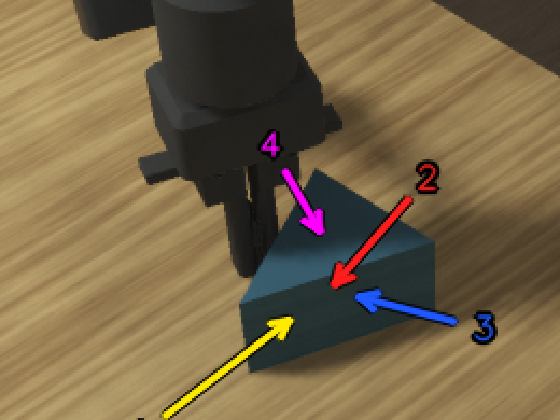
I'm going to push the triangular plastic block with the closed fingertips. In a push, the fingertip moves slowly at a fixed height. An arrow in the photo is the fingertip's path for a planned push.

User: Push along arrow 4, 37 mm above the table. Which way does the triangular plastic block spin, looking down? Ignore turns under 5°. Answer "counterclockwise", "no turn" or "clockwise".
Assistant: clockwise
